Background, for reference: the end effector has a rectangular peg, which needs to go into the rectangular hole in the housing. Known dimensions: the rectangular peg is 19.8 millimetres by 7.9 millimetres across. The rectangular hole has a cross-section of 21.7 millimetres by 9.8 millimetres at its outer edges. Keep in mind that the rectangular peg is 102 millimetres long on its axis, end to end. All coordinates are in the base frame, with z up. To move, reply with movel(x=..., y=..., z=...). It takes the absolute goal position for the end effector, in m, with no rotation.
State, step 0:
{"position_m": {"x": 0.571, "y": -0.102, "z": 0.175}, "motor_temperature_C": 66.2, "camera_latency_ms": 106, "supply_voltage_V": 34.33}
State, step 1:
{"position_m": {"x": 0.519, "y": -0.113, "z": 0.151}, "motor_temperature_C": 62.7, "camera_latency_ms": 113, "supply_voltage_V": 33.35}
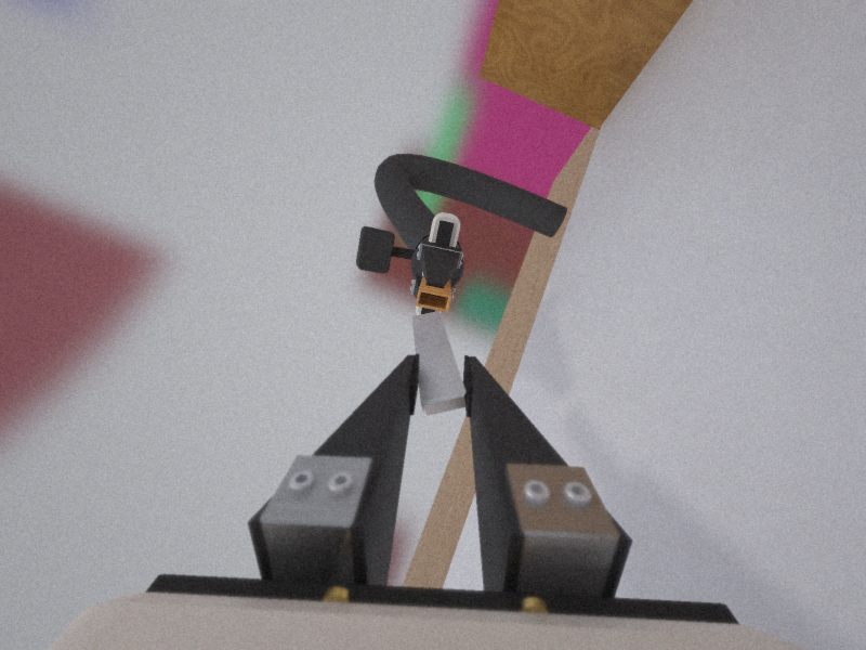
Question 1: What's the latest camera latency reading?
113 ms
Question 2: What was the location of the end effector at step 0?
{"x": 0.571, "y": -0.102, "z": 0.175}
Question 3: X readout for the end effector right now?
0.519
